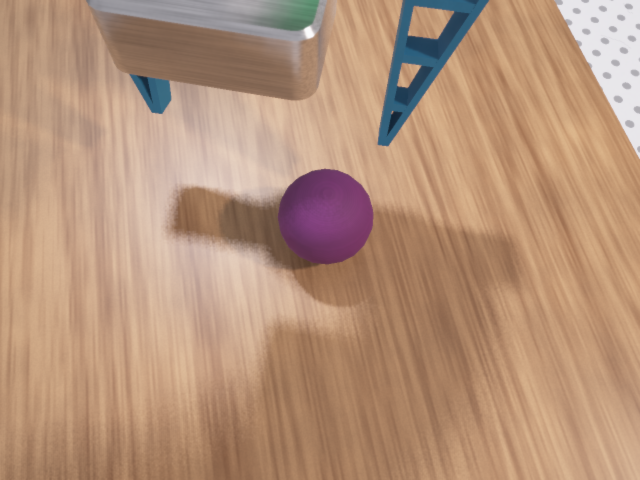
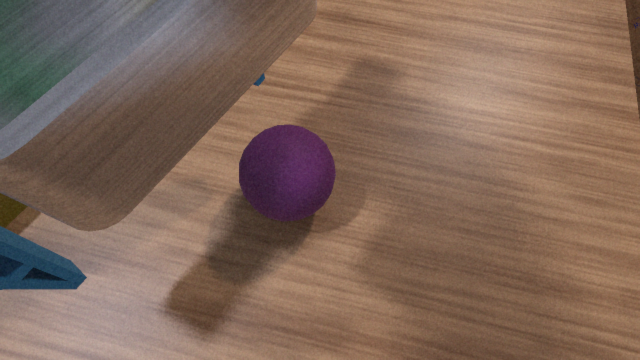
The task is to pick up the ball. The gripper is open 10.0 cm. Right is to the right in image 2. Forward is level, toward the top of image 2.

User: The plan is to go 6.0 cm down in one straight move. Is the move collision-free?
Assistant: No
